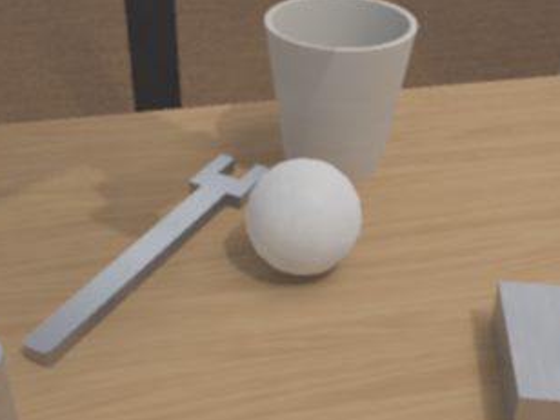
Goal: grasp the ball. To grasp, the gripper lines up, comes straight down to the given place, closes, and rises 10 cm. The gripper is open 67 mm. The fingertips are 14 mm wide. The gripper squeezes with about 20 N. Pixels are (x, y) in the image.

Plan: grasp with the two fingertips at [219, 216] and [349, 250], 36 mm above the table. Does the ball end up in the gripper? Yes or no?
No
